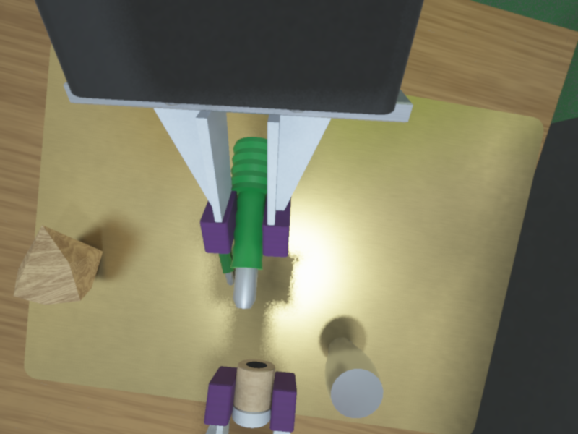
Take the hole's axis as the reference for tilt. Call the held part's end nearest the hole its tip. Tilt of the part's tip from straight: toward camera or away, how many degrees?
Toward, 4°
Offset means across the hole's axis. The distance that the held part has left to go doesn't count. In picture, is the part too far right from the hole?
No
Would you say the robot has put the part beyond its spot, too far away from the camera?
No
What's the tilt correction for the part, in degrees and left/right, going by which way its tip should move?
2° left
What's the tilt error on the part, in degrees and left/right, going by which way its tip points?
2° right
